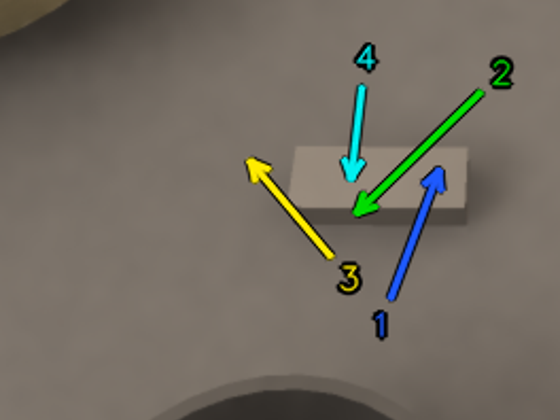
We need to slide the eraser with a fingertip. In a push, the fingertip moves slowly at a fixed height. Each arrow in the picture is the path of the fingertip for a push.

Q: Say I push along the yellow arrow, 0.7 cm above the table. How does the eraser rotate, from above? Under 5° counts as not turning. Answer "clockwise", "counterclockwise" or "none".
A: clockwise
